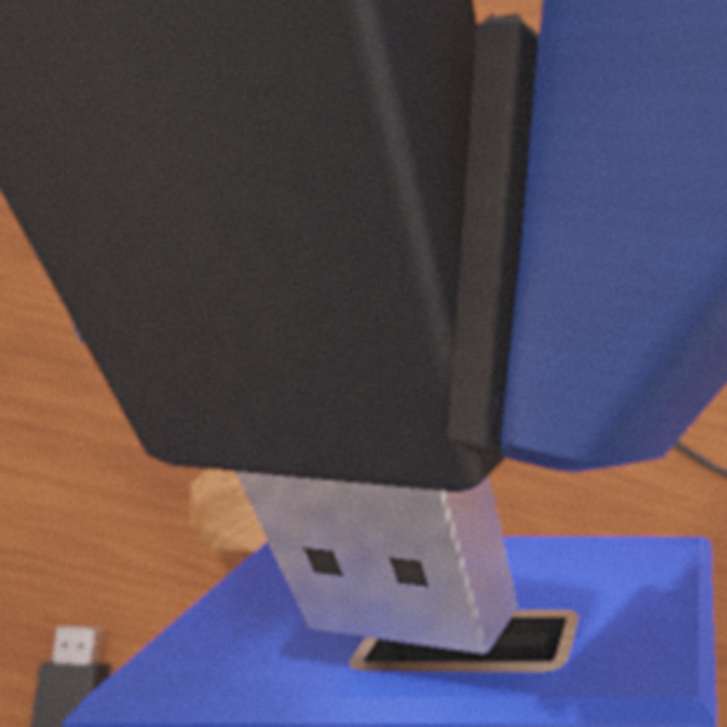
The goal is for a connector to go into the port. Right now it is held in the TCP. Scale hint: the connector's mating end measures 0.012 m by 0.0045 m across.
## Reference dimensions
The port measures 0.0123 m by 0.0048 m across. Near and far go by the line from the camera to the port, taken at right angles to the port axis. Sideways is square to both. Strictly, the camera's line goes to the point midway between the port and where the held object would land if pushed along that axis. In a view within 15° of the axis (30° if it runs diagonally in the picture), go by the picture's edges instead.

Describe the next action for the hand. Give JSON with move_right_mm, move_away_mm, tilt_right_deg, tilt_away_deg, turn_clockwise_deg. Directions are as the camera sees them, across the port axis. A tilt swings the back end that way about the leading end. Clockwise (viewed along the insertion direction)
{"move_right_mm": 2.8, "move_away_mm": 0.1, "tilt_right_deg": 3, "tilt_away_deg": 3, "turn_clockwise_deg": -12}
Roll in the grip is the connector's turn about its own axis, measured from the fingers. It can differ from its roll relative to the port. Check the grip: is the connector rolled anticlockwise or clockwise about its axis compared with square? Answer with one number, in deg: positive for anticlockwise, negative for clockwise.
13
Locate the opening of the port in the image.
(469, 638)
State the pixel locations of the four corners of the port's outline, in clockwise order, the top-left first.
(392, 616), (568, 616), (554, 663), (361, 663)
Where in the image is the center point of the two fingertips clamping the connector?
(344, 407)
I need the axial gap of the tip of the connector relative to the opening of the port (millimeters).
2.7 mm
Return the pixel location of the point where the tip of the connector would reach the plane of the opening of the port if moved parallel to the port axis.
(425, 652)
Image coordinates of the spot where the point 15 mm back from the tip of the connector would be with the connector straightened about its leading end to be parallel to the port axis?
(350, 383)
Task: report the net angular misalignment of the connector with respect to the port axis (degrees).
4°
